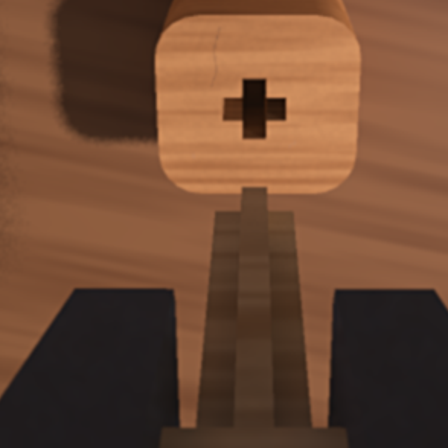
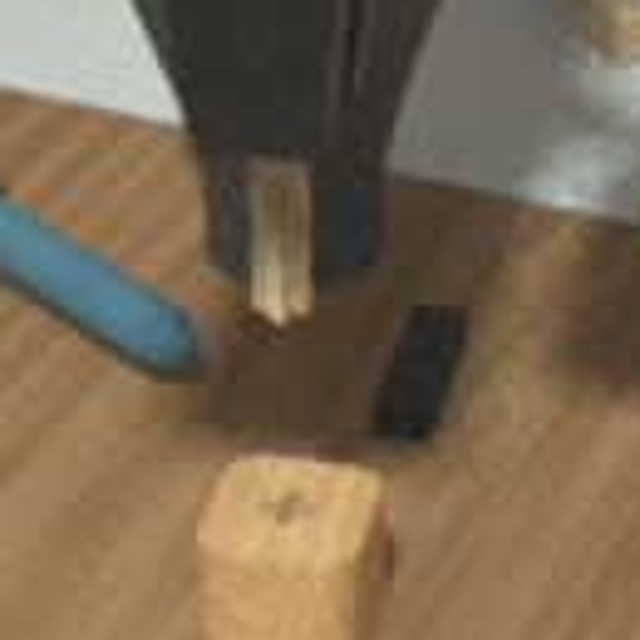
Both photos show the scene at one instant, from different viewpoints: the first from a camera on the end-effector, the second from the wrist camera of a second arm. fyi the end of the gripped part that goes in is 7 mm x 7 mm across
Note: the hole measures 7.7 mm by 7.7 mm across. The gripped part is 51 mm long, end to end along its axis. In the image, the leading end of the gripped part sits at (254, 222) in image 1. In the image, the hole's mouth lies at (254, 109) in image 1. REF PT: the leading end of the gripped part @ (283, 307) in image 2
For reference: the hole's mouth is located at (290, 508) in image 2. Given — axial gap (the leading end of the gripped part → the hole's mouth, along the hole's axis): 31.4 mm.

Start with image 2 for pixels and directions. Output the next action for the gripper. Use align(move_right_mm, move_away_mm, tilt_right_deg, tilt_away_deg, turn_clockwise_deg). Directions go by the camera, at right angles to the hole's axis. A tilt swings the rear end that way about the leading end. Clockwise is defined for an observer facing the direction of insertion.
align(0.0, 0.0, 0, 0, 0)
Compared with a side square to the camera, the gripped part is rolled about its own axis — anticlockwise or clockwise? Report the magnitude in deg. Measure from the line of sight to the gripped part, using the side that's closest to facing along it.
Hard to tell from this view: somewhere between 36° clockwise and 3° anticlockwise. A closer look or another angle would help.
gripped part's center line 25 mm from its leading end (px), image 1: (253, 386)
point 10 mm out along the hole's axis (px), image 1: (254, 138)
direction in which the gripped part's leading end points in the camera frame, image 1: [0.01, -0.41, 0.91]
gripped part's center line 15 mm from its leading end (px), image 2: (279, 201)
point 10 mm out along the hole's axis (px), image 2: (288, 446)
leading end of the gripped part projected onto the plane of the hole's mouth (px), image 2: (291, 508)
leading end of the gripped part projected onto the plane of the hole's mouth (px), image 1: (254, 108)
